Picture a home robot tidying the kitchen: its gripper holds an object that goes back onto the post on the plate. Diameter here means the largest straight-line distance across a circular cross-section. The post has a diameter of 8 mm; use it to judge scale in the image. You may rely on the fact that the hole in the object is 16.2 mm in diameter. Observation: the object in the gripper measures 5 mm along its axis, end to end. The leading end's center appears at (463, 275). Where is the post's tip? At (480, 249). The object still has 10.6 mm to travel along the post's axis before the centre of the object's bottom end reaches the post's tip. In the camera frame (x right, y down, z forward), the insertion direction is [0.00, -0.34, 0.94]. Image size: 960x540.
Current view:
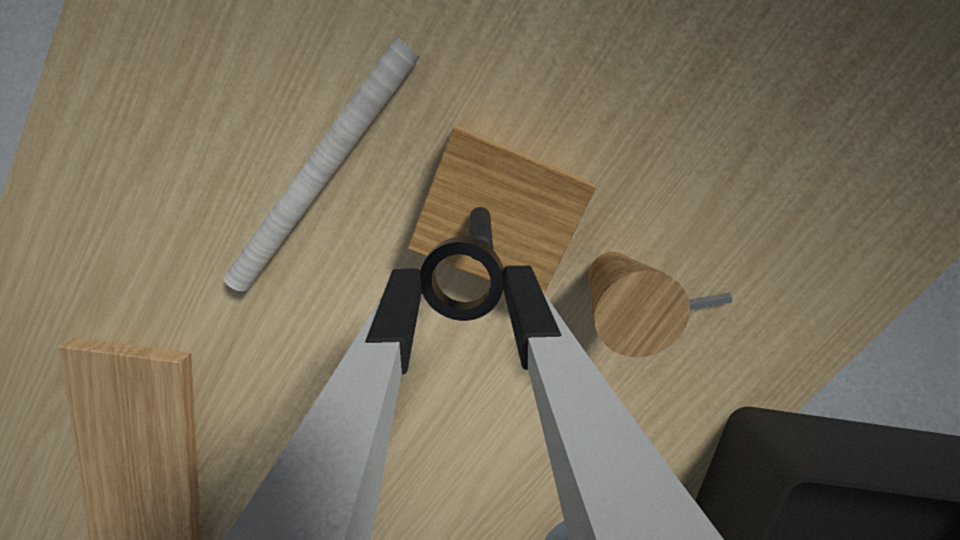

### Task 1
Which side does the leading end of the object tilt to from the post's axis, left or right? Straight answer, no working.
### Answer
right
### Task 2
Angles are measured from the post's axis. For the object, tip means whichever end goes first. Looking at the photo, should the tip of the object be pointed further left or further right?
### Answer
It should be pointed further left.
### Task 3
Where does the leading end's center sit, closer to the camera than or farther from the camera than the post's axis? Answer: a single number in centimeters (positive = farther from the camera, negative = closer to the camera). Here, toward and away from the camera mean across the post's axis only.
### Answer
+0.46
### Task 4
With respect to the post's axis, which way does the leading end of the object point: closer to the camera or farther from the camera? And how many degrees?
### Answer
1° closer
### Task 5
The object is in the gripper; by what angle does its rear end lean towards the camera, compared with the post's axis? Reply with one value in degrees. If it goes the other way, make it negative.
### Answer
-1
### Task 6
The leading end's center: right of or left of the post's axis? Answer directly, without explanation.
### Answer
left
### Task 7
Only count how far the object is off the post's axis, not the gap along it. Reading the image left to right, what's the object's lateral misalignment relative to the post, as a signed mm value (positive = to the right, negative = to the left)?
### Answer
-4.4 mm
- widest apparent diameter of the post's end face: 20 px
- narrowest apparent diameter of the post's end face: 19 px
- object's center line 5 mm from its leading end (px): (461, 282)
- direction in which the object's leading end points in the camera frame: [0.11, -0.35, 0.93]
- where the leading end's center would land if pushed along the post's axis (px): (464, 263)
